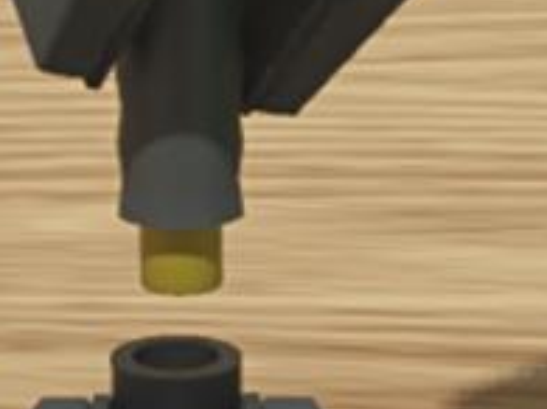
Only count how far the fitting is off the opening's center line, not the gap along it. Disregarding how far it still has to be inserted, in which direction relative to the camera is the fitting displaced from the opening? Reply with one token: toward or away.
away

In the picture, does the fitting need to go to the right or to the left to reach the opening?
It needs to go to the left.

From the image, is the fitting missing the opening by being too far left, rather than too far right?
No

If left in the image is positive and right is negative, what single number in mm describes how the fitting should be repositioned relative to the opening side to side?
+0.7 mm
